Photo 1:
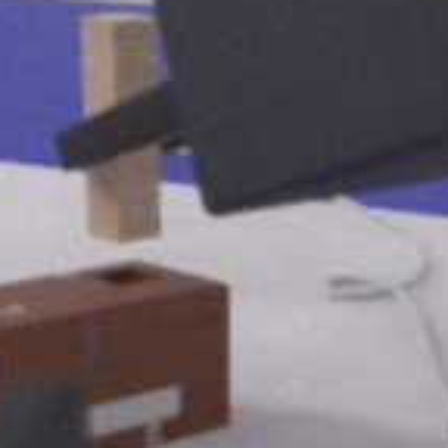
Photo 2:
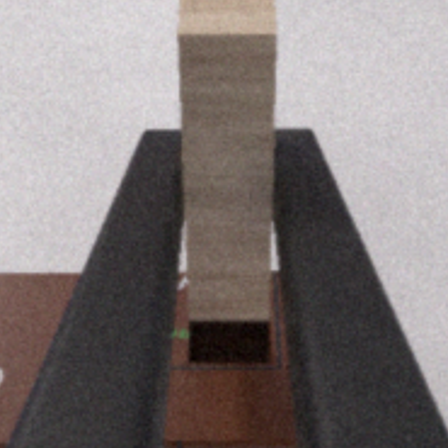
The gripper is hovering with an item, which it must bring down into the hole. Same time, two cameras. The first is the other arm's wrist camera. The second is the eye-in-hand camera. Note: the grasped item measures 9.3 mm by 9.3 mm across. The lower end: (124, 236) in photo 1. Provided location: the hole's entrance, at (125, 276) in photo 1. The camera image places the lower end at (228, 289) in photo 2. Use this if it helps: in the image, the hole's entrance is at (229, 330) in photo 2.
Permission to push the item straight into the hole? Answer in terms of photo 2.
Yes. It's lined up and straight, so push it straight in.
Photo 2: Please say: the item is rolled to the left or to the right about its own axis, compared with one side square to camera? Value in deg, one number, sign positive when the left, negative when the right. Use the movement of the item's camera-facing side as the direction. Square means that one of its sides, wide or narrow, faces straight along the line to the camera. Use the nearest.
0.0
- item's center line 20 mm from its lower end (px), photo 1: (121, 126)
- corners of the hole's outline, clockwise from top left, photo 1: (85, 275), (130, 267), (165, 277), (120, 285)
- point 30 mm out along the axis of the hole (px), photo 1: (121, 111)
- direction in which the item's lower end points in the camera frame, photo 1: [-0.03, 0.96, 0.27]
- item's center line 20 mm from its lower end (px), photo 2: (228, 160)
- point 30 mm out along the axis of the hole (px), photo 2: (228, 141)
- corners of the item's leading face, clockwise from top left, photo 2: (190, 261), (266, 261), (269, 319), (188, 320)
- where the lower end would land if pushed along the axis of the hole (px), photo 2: (229, 331)
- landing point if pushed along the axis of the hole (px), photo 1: (125, 276)
